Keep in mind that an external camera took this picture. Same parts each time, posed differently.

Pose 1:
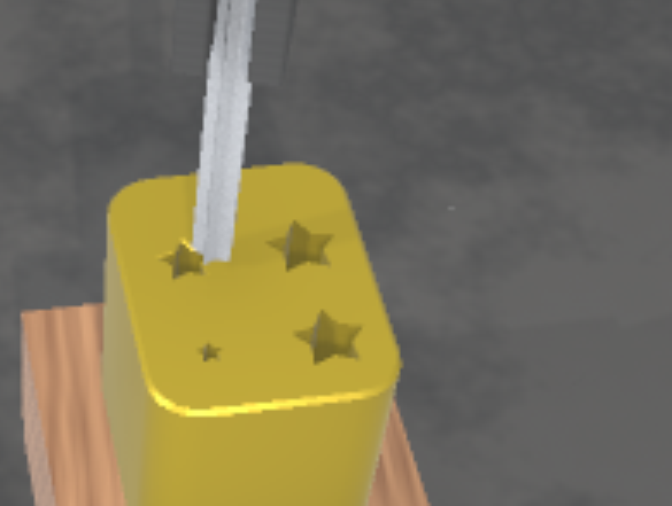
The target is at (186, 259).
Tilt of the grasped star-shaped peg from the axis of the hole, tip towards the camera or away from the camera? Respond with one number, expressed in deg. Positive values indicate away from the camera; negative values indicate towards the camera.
-2
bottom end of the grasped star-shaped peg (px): (213, 251)
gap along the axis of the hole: 3 mm

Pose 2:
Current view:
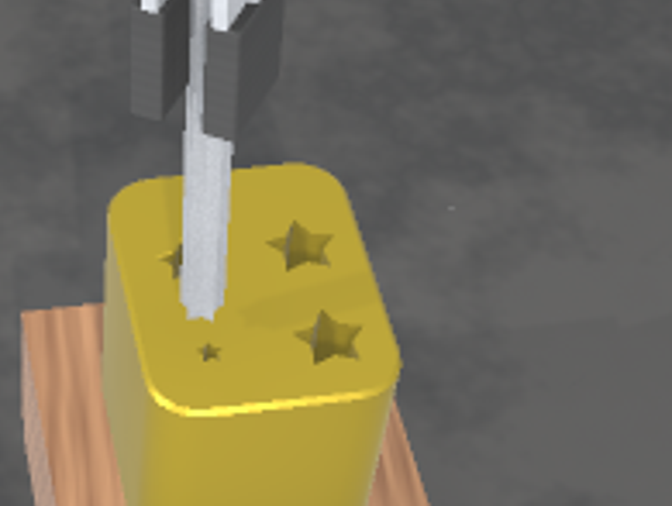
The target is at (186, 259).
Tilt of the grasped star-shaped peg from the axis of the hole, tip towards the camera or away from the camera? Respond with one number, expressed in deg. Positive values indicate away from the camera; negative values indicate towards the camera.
-3
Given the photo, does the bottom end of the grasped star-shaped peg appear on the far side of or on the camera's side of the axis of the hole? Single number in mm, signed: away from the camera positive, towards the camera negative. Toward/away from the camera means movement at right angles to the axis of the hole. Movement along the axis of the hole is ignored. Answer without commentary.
-22
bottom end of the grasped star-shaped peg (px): (201, 307)
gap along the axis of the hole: 8 mm

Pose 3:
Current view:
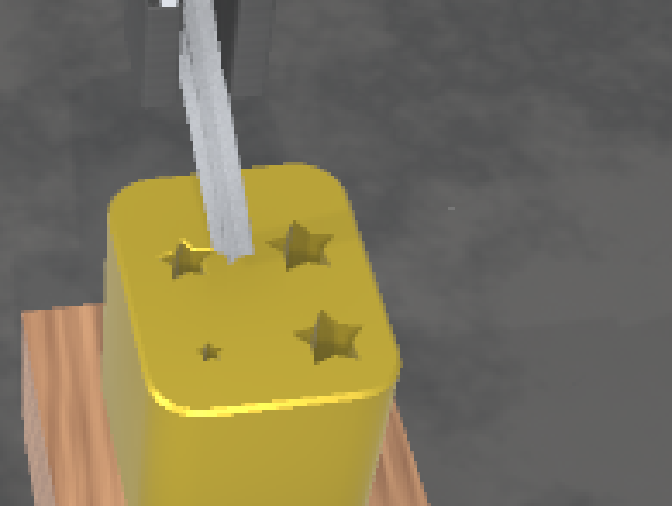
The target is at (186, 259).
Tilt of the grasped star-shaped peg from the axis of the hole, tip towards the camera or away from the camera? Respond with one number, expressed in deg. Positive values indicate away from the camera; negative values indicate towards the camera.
4
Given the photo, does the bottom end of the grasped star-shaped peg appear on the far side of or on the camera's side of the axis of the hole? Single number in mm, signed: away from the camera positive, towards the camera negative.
3
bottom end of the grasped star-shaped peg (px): (235, 247)
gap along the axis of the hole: 3 mm

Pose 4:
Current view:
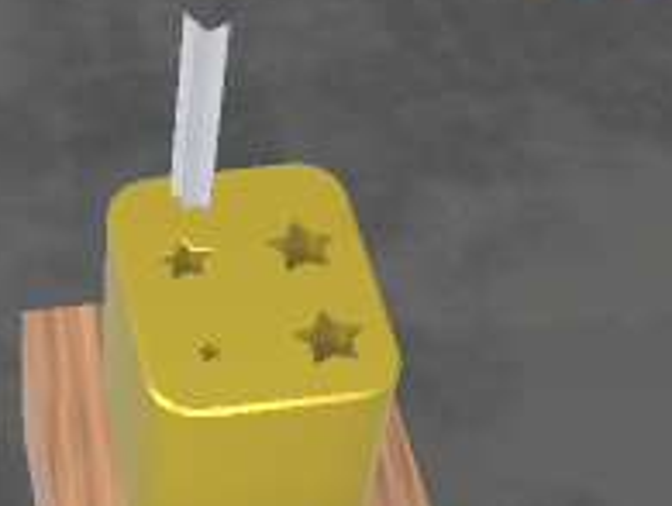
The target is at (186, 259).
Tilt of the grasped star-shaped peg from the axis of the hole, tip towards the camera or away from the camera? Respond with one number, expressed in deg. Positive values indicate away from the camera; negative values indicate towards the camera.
0
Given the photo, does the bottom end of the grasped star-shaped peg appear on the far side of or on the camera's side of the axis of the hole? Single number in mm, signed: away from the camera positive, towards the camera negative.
-1
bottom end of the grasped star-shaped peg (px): (192, 195)
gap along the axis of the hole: 22 mm

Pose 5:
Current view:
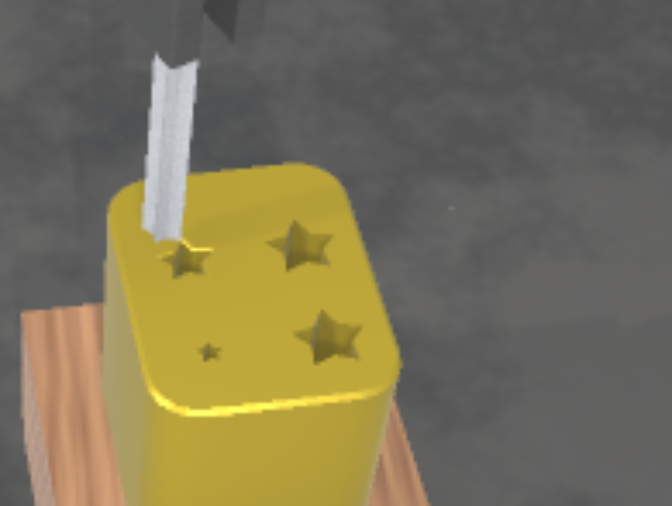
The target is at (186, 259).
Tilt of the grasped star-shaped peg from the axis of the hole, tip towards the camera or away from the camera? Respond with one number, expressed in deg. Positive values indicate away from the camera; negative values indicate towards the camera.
-2
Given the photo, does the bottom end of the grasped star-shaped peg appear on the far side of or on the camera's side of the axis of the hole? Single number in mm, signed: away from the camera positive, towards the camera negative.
4
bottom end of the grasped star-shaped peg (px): (163, 229)
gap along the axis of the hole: 5 mm

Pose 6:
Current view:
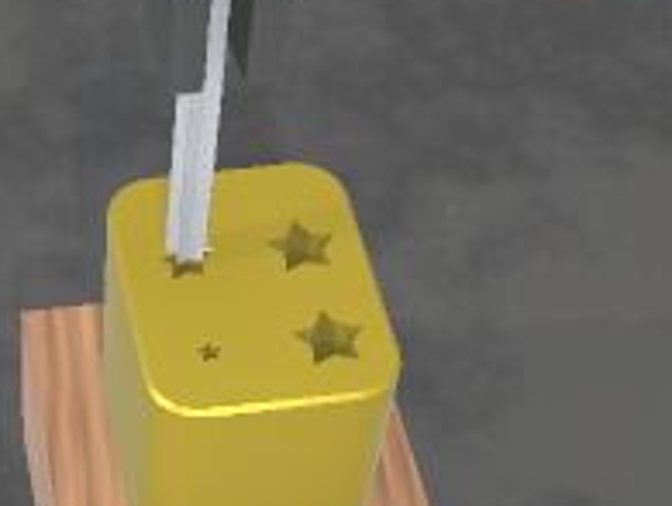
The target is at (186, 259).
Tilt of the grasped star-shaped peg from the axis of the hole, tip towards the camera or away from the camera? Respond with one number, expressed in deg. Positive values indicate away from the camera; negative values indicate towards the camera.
0
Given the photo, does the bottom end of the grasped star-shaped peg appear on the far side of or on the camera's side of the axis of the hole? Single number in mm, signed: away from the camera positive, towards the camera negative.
0
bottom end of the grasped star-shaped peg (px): (187, 250)
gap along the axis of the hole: 3 mm

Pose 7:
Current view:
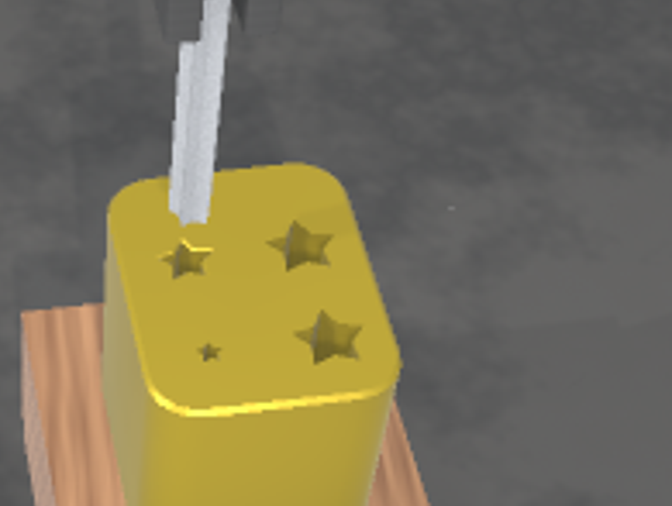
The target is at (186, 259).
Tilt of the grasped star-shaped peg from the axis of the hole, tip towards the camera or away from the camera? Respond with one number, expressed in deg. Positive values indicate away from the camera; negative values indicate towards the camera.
0
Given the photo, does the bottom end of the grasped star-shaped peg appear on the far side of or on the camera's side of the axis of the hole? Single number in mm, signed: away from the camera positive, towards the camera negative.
0
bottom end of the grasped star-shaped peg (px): (190, 212)
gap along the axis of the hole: 16 mm

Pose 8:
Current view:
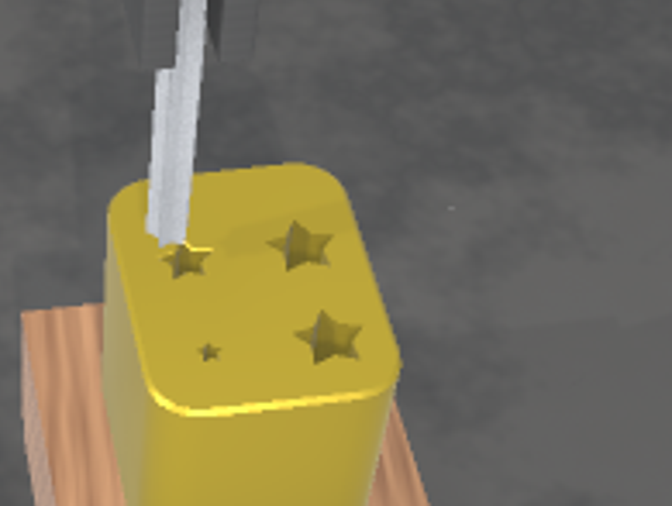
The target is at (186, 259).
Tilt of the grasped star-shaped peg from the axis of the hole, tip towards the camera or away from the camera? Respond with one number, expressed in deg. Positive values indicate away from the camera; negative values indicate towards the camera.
0
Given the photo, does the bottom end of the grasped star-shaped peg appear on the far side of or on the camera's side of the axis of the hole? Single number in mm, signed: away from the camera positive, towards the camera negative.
-1
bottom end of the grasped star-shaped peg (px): (168, 233)
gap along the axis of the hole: 10 mm
